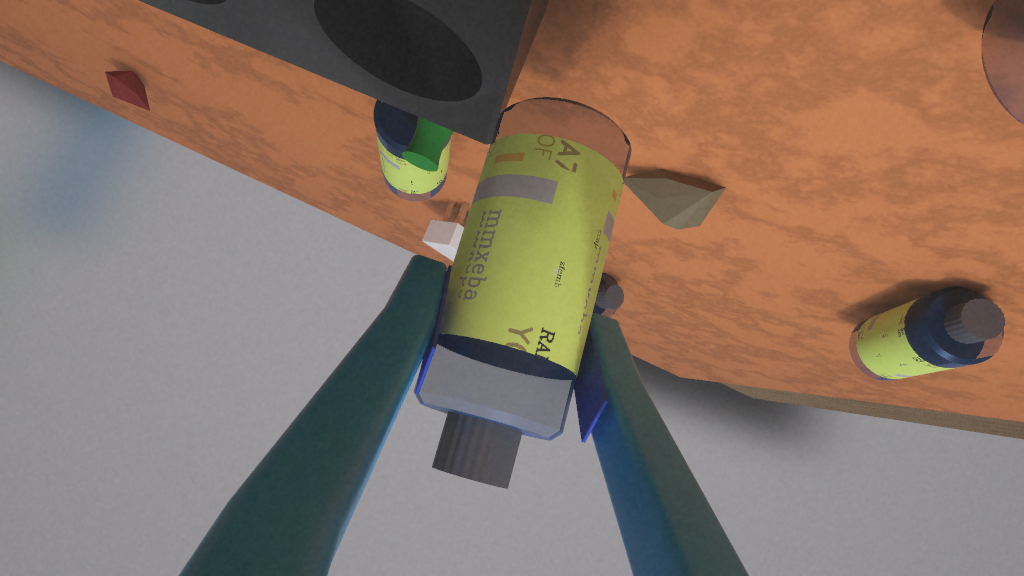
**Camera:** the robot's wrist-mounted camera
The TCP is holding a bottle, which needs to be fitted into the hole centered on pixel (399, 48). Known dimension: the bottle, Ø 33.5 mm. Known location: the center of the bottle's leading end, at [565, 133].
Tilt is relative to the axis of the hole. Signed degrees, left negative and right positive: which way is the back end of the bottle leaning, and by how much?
+4°

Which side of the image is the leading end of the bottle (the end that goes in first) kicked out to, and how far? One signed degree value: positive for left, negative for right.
4°

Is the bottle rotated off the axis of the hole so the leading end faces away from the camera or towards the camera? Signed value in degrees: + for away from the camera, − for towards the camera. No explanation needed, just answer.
4

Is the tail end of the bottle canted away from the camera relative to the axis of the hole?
No
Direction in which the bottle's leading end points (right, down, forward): [0.26, -0.93, 0.26]
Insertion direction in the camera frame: [0.35, -0.92, 0.20]
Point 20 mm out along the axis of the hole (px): [366, 120]
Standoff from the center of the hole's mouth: 2.6 mm
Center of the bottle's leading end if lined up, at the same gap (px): [395, 58]
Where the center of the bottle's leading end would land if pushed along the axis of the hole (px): [569, 124]
